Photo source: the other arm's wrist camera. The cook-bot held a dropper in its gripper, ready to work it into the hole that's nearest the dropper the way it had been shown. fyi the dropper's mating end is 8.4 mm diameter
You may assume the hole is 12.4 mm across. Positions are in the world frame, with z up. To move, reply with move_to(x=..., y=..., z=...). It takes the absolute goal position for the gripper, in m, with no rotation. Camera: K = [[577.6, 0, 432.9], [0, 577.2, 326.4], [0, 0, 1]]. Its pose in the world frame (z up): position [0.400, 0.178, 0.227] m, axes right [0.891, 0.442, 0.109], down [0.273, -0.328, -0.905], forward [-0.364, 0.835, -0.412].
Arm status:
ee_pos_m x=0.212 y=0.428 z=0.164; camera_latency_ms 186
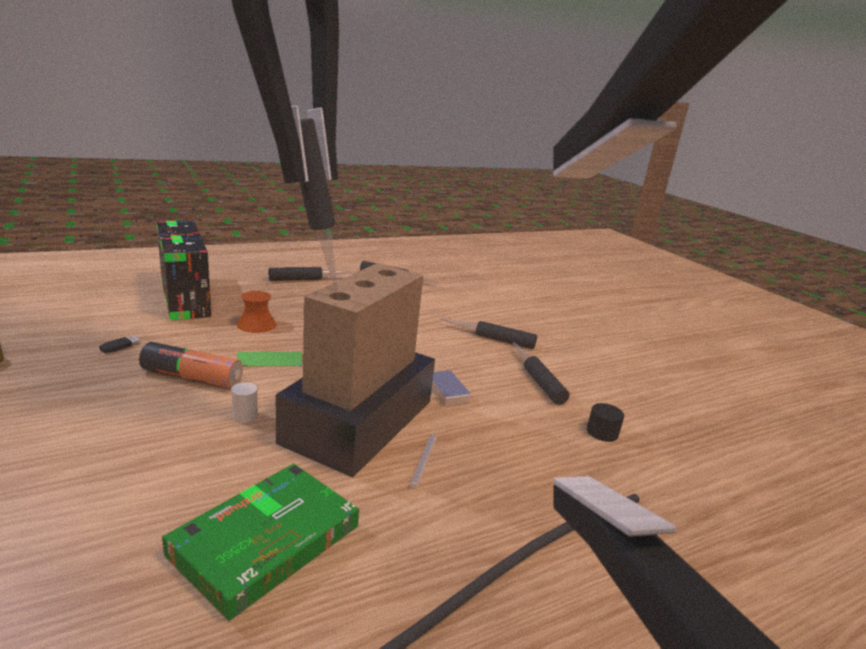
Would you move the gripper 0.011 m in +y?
move_to(x=0.212, y=0.439, z=0.164)
